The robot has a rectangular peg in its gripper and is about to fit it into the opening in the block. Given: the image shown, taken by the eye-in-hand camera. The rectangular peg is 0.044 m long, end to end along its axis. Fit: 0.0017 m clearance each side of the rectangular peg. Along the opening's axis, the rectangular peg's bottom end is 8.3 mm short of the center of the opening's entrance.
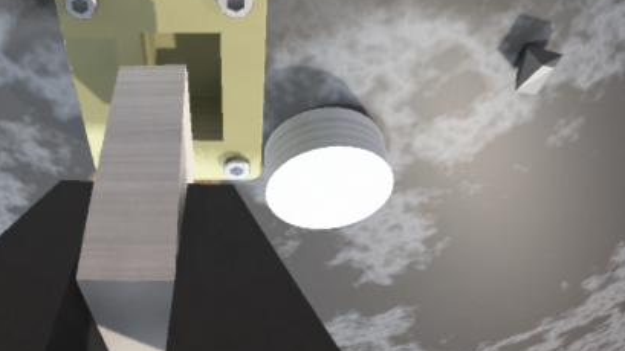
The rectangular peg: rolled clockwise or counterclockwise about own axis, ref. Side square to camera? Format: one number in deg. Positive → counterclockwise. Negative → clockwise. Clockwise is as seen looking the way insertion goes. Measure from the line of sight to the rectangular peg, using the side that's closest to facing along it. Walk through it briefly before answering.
Across its tip, its midline runs from [128, 119] to [190, 118]
Square to the camera, that would run from [128, 115] to [190, 122]
So it's rolled about 10° counterclockwise
Answer: 10

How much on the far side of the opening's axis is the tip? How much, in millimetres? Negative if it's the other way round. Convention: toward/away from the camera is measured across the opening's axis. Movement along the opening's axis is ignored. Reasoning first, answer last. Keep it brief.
Tip at [159, 118], opening at [184, 91]
Gap along the axis ≈ 8.3 mm
Pushed straight in, it lands at [163, 91]
Its miss has a component of 3.0 px to the far side
Scale that way ≈ 3.76 px/mm
Offset = 3.0 / 3.76 = 0.8 mm
Answer: 0.8

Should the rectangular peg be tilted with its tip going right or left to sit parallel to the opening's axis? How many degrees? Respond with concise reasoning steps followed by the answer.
Tip at [159, 118]
30 mm back along its center line: [146, 248]
If it were straight, that would be at [139, 250]
The difference has a component of 7.0 px right
At about 6.56 px/mm, that's 7.0 / 6.56 = 1.1 mm
Its tail end leans asin(1.1 / 30) = 2° that way, so its tip points left
Answer: 2° right

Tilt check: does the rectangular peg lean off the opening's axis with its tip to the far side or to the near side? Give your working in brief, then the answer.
If it were straight, the rectangular peg would be seen about 43° from end-on
It's seen about 42° from end-on
Its tail end leans 43 - 42 = 1° to the near side, so its tip points to the far side
Answer: far side
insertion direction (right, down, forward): [0.00, -0.61, 0.79]
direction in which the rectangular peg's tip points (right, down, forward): [-0.04, -0.59, 0.80]
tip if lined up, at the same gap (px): [181, 118]
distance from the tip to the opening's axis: 4.2 mm
